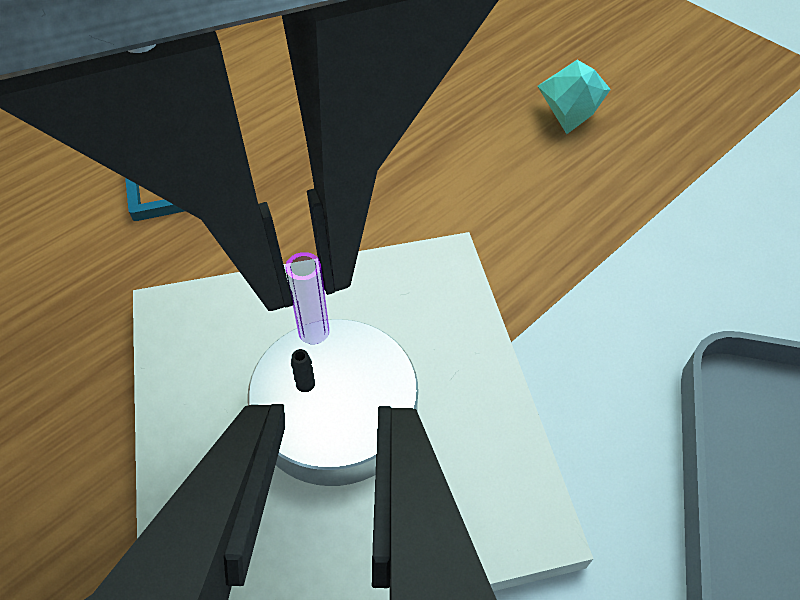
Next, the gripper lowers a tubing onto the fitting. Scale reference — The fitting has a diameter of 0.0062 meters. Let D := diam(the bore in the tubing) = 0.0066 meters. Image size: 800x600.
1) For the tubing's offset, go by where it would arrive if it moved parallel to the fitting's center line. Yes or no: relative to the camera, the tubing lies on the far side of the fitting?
Yes
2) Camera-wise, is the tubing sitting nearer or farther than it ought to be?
farther
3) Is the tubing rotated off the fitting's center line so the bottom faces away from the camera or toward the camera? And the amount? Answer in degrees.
0°
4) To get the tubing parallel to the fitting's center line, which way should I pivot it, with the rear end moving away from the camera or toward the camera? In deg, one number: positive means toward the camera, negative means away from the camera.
0
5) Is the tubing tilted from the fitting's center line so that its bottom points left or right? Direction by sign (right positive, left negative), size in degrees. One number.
0
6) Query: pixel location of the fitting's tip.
(299, 356)
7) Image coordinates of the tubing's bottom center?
(314, 331)
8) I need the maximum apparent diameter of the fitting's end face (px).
17
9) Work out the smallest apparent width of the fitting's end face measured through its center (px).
14
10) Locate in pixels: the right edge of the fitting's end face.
(308, 354)
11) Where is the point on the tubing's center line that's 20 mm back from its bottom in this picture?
(307, 290)
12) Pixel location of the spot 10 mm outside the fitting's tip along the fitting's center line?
(296, 337)
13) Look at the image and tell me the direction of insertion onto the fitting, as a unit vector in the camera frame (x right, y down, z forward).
[-0.01, 0.59, 0.81]
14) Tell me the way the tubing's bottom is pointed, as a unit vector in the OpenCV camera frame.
[-0.01, 0.59, 0.81]
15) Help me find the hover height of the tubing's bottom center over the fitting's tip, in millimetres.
4
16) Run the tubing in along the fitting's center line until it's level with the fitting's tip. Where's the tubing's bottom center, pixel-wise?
(315, 338)
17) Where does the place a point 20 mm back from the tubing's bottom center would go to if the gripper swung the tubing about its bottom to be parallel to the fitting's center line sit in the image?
(307, 290)
